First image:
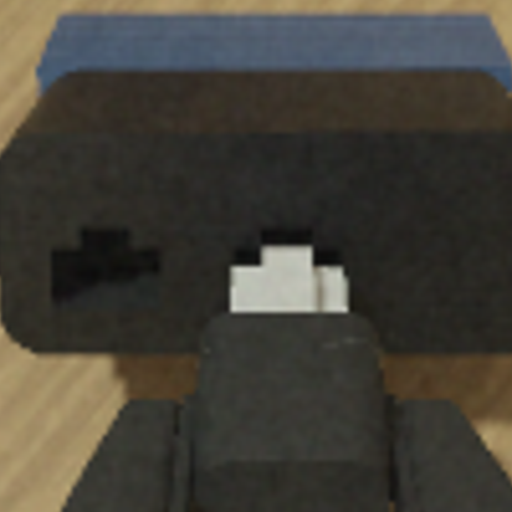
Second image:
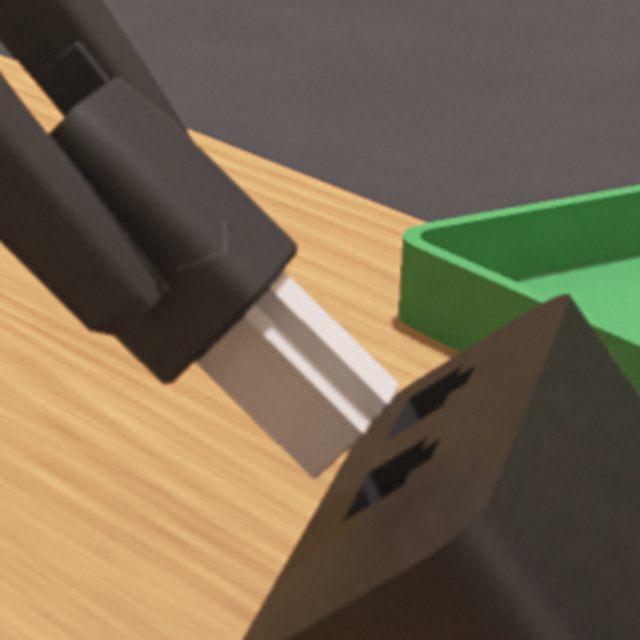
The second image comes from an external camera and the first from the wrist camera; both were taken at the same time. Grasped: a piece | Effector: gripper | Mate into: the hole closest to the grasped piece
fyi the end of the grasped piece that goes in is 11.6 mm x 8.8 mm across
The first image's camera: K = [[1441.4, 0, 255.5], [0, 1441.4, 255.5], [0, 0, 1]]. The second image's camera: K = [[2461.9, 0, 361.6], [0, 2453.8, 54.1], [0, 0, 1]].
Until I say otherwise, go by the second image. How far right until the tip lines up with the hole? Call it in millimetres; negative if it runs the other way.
0.0
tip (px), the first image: [287, 293]
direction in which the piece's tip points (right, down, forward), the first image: [0.01, -0.48, 0.88]
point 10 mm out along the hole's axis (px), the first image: [288, 309]
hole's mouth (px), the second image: [385, 478]
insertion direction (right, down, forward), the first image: [0.00, -0.30, 0.95]
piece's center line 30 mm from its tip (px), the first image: [291, 465]
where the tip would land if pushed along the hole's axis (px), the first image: [286, 278]
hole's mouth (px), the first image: [286, 278]

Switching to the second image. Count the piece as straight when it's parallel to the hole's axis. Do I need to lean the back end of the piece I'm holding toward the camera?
Yes.

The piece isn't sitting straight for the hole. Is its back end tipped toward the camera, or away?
Away
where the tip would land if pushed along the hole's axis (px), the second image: [385, 478]
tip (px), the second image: [353, 434]
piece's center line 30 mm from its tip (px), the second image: [117, 200]

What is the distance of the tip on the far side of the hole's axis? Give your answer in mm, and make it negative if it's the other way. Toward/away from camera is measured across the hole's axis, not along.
0.0
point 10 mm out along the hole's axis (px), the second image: [322, 389]

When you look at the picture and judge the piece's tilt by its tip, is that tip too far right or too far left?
The tip is too far right.

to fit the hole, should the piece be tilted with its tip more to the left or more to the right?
left

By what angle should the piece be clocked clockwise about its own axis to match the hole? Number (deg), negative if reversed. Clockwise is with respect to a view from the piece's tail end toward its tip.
0
